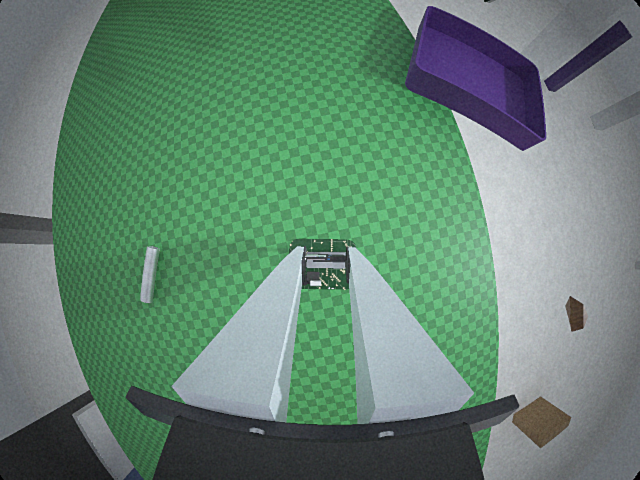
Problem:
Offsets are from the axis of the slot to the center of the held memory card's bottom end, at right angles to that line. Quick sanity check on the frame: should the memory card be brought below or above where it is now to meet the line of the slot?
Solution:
Below
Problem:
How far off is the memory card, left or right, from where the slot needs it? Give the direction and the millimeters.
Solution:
2.6 mm left
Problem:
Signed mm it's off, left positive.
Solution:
2.6 mm
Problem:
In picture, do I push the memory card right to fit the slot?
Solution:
Yes
